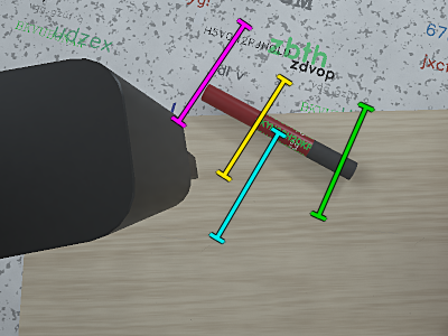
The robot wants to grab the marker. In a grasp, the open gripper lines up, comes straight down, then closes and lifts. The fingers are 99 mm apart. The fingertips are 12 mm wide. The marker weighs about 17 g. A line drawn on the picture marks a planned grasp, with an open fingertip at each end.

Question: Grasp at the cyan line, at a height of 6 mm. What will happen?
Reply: A finger hits the marker on the way in.
